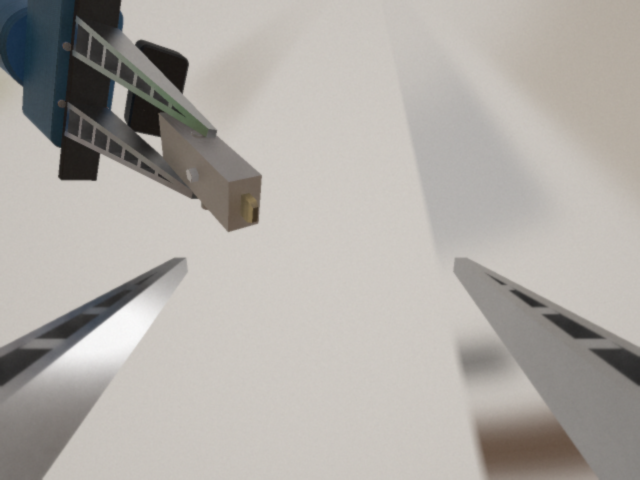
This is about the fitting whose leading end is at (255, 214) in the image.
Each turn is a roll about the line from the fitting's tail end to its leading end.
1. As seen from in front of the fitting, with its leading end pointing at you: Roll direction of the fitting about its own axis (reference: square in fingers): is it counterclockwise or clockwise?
Counterclockwise
